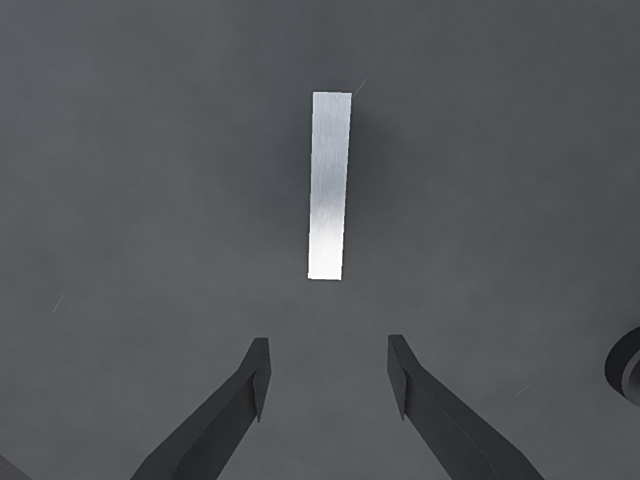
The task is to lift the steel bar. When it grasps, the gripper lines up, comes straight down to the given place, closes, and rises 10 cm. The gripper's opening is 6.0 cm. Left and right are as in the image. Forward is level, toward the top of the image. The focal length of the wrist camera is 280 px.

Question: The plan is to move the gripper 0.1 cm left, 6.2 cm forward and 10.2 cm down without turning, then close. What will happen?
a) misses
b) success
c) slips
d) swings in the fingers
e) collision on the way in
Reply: b

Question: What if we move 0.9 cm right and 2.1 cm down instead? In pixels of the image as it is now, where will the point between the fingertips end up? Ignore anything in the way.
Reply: (343, 330)

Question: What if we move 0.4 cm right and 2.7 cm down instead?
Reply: (333, 324)
